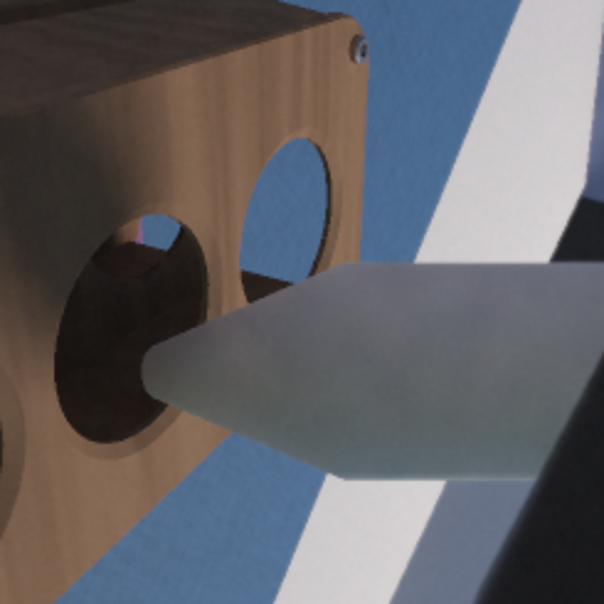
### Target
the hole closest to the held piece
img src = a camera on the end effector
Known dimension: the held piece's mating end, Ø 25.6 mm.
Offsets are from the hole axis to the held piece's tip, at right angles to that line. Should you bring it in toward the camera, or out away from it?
In toward the camera
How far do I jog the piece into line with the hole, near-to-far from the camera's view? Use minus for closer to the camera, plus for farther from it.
-1 mm
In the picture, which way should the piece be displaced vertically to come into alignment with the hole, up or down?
Up
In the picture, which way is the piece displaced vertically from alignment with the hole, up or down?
Down
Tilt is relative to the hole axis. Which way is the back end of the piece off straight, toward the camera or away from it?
Toward the camera, by 4°.
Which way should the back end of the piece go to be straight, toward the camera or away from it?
Away from the camera, by 4°.
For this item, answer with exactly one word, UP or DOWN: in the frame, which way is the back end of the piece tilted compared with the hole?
UP
